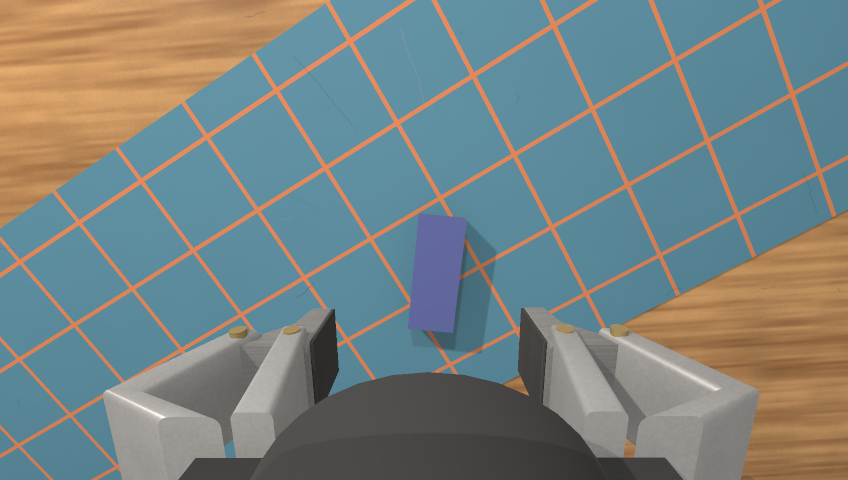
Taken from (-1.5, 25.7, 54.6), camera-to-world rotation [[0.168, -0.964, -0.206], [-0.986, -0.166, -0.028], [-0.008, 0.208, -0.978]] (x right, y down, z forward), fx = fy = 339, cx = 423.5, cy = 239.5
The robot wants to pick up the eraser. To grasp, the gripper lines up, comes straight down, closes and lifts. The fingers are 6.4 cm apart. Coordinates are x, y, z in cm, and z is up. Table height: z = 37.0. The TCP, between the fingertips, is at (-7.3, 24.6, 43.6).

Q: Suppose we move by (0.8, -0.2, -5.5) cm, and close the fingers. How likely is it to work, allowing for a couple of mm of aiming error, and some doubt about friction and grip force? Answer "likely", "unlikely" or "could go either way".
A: could go either way

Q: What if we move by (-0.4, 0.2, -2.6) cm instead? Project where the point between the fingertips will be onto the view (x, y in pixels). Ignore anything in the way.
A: (421, 318)

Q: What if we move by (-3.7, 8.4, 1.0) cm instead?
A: (163, 414)
